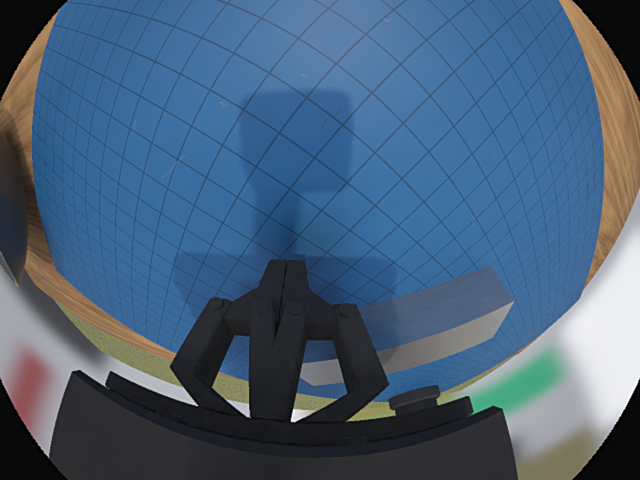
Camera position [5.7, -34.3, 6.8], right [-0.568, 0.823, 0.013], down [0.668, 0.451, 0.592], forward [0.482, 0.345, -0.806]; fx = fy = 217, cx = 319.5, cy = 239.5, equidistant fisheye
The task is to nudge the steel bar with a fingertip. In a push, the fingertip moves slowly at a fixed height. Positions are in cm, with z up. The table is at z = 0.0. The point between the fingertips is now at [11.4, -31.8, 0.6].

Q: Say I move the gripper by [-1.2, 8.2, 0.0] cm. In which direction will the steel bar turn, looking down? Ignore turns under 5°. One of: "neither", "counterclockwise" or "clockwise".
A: clockwise
